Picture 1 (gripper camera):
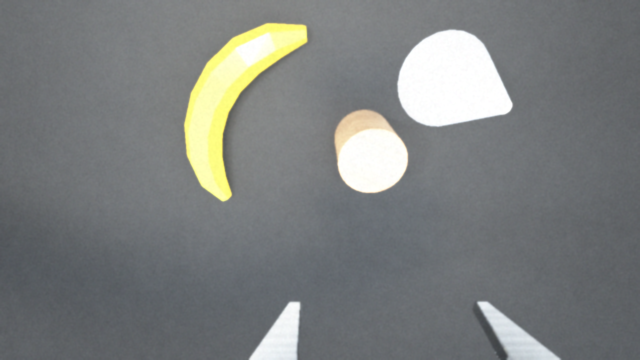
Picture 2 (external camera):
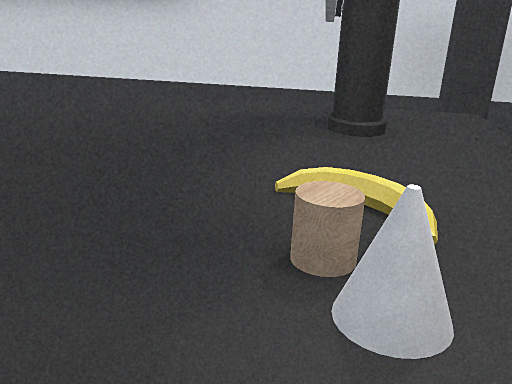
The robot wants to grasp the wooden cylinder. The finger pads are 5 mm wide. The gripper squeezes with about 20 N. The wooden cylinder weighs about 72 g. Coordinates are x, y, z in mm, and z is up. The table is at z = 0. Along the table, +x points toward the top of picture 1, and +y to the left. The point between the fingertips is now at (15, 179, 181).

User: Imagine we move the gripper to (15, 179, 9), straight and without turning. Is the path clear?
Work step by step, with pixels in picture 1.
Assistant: Path of the gripper's tip: (387, 305) to (348, 152)
Height above the table: 181 mm to 9 mm
After 124 mm, a finger hits the wooden cylinder at (401, 172).
Answer: No

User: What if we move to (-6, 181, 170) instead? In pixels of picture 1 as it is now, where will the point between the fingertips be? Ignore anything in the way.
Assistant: (376, 318)

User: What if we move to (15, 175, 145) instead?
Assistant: (381, 248)

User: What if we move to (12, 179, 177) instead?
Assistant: (385, 304)

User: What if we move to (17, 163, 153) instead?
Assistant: (409, 255)

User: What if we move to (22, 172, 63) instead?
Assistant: (365, 170)

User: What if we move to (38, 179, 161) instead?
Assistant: (383, 231)

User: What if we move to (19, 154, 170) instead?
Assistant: (440, 278)
